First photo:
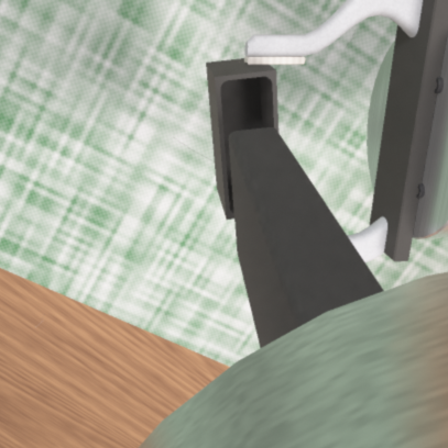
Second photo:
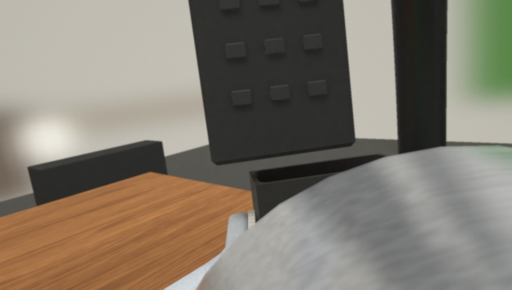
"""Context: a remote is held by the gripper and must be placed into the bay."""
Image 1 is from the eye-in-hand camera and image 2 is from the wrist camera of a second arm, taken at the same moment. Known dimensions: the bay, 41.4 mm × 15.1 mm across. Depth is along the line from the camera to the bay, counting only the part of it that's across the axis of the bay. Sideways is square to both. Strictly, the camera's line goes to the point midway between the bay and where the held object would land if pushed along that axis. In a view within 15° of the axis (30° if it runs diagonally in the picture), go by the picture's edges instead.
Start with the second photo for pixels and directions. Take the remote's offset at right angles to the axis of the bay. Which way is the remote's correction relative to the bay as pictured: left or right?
Right

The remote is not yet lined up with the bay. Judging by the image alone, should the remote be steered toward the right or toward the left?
Toward the right

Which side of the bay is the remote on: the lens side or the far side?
the lens side
